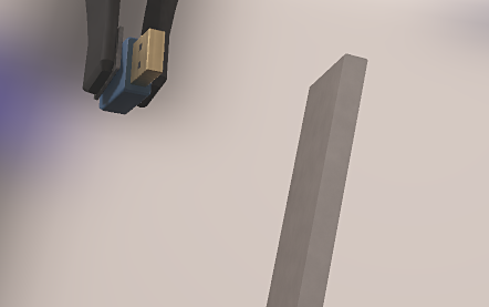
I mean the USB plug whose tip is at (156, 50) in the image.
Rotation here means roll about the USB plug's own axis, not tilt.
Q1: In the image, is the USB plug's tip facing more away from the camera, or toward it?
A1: Toward
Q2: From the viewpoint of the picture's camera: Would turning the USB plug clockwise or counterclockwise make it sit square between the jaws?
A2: Clockwise
